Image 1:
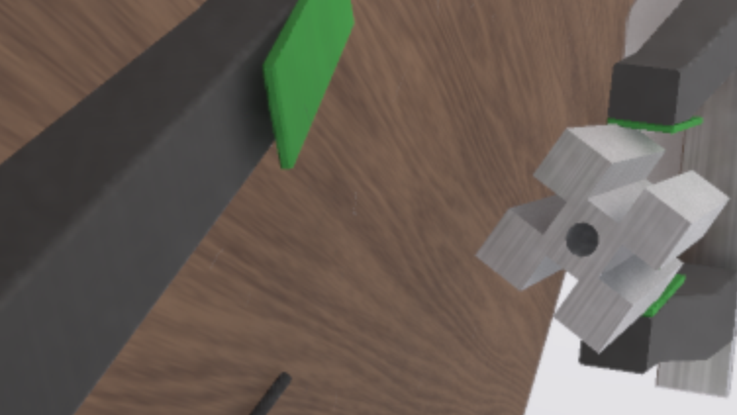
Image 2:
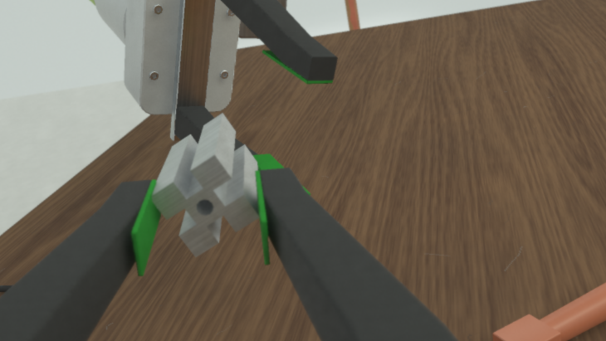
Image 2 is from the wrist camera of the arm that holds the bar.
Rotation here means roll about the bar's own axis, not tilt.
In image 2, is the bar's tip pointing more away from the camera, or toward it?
Away
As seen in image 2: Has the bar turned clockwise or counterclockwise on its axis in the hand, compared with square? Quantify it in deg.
29.2 degrees counterclockwise
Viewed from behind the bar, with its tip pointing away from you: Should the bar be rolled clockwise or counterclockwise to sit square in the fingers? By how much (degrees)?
29.2 degrees clockwise
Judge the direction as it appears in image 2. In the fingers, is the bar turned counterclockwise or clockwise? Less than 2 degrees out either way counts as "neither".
Counterclockwise
